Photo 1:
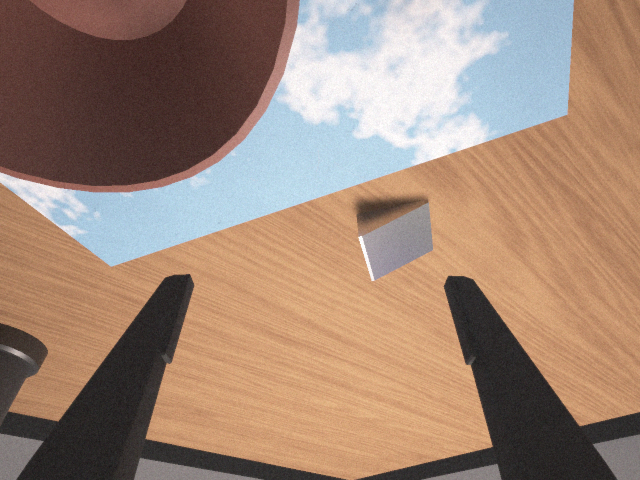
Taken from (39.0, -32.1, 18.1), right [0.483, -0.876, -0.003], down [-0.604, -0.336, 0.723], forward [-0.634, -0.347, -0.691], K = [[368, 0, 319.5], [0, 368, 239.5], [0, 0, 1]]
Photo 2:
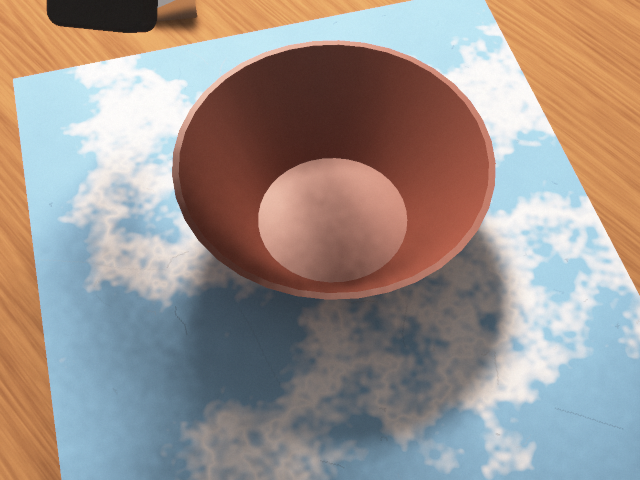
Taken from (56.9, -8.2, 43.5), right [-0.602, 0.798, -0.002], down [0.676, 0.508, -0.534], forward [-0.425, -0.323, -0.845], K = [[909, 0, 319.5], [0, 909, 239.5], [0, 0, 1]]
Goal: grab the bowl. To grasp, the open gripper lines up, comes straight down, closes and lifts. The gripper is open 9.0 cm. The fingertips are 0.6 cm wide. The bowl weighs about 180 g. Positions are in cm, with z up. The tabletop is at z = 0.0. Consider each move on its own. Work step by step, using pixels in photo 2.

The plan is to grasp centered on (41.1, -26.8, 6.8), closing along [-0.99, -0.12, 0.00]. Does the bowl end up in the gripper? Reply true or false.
Open fingertips: (155, 300) and (260, 164)
Their height above the table: 6.8 cm
Way in: clear.
Between the pads: nothing. They close 0.8 cm short of it.
Answer: false

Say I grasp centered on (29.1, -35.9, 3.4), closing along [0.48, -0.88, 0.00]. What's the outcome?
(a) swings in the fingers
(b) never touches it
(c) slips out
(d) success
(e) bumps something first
Open fingertips: (158, 41) and (305, 57)
Their height above the table: 3.4 cm
Way in: clear.
Between the pads: nothing. They close 1.3 cm to the side of it.
Answer: b
